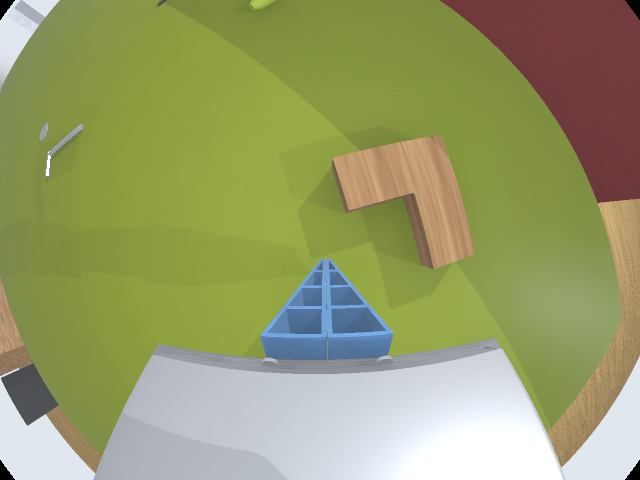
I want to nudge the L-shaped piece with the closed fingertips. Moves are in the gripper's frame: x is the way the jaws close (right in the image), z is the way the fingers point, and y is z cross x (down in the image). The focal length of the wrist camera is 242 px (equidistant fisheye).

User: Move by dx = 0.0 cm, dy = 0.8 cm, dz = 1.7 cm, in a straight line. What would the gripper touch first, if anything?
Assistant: The table

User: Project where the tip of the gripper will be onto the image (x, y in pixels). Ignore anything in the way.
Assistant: (325, 265)

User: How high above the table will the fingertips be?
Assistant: -0.9 cm
